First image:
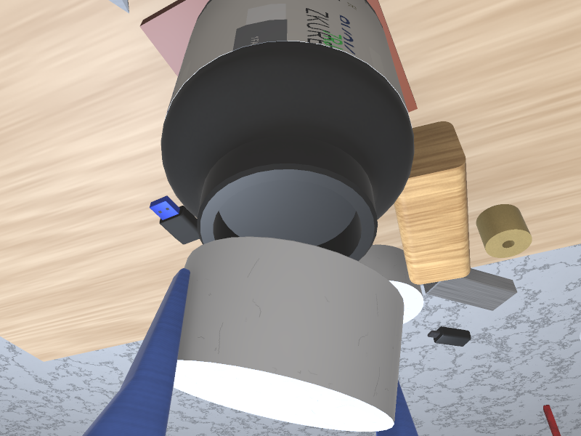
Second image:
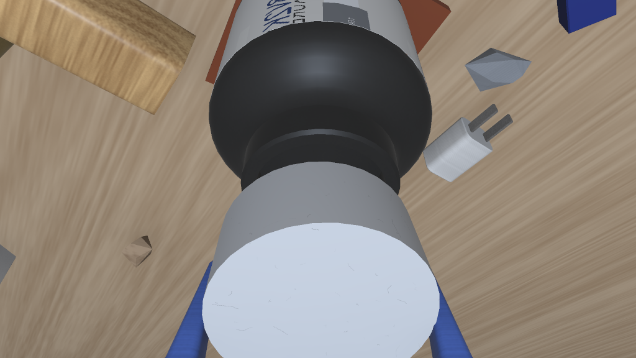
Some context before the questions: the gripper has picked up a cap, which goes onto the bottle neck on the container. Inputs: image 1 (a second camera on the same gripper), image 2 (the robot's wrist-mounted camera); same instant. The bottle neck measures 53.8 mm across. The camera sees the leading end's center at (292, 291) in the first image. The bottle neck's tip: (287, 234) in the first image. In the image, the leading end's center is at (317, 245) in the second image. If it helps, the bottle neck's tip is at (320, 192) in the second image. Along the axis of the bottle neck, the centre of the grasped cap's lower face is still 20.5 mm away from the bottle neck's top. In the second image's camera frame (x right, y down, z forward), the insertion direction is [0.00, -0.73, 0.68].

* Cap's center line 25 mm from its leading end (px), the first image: (272, 387)
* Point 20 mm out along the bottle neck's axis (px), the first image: (287, 290)
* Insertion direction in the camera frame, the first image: [0.00, -0.73, 0.68]
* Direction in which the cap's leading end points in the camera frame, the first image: [0.20, -0.84, 0.51]
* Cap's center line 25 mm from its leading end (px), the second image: (321, 308)
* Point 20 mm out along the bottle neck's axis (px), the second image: (320, 241)
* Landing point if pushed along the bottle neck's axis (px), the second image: (317, 194)
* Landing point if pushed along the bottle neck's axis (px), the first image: (292, 234)

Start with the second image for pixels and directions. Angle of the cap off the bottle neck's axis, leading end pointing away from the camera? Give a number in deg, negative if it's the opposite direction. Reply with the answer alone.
16.5

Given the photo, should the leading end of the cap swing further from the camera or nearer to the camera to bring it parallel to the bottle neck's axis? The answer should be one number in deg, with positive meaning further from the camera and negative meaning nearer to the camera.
-16.5

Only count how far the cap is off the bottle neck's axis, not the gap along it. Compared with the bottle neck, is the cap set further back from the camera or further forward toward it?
Further back

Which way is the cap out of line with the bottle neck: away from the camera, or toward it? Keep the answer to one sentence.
It is out of line away from the camera.

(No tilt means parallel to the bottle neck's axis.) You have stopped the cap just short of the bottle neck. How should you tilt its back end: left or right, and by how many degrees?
Left, 2.8°

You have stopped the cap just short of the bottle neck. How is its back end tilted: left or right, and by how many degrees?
Right, 2.8°

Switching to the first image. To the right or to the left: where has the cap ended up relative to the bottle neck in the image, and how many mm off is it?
To the right, 1.6 mm

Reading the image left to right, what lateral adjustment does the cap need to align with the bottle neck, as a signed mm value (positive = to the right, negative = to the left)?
-1.6 mm
